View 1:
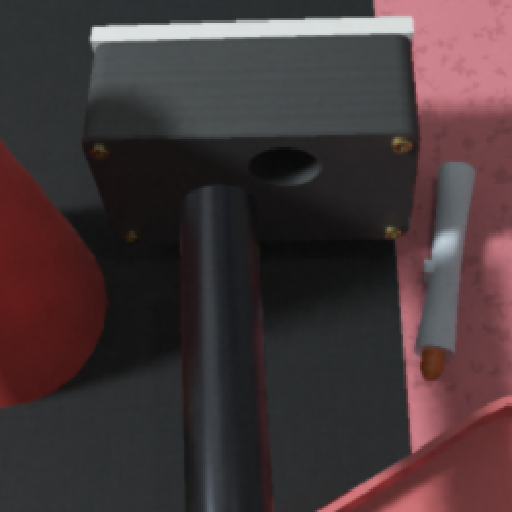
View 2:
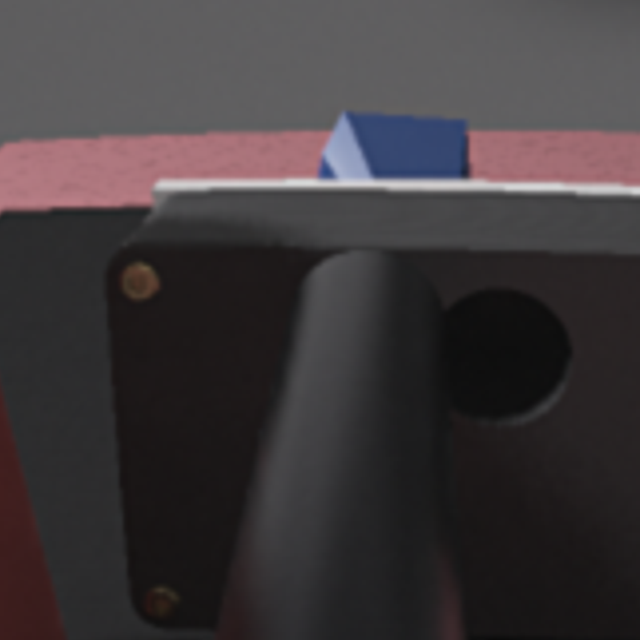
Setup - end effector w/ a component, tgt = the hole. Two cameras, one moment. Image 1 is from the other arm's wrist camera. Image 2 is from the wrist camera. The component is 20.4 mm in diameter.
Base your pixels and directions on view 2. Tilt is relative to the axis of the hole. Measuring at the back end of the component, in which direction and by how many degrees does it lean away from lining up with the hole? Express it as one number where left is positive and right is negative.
-4°

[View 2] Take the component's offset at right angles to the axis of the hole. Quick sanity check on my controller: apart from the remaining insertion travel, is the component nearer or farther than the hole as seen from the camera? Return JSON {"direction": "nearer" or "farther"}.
{"direction": "nearer"}

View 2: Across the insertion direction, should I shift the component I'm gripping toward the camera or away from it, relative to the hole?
I should shift it away from the camera.
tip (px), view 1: (218, 205)
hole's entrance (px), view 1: (284, 167)
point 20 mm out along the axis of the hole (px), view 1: (284, 229)
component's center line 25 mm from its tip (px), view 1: (221, 290)
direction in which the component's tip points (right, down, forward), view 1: [-0.06, -0.79, 0.61]
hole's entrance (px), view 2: (499, 358)
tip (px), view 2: (366, 325)
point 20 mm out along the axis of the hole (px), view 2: (496, 406)
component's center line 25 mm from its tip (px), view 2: (361, 390)
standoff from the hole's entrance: 17.7 mm
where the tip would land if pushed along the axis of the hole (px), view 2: (378, 288)
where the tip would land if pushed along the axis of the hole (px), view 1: (221, 149)

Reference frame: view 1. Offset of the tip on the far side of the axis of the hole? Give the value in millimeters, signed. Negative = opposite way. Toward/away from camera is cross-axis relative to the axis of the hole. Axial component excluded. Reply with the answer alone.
-8.5

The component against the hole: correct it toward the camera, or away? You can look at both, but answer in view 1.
away
